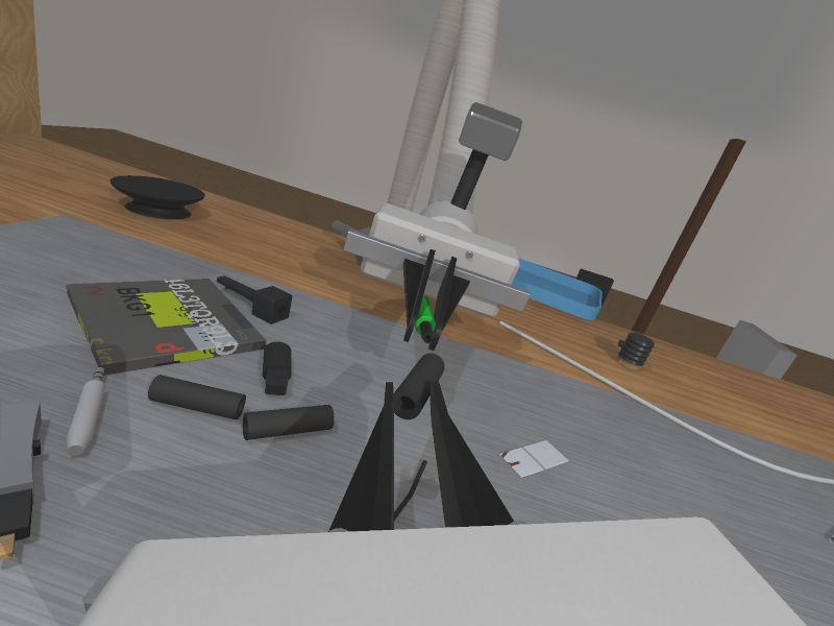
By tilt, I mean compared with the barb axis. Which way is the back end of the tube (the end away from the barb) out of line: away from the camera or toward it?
Toward it

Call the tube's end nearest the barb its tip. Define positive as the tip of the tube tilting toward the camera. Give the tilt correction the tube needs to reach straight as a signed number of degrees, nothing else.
5.5

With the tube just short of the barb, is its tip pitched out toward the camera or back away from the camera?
Back away from the camera

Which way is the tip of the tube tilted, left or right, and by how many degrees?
Right, 18.1 degrees

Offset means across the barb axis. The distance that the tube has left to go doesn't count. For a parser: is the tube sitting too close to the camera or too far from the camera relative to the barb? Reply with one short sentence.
It is too far from the camera.

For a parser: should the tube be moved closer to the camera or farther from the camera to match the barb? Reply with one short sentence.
It should be moved closer to the camera.

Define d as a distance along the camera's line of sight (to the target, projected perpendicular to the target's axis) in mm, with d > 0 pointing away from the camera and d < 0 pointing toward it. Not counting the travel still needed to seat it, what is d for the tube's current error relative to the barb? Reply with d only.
4.0
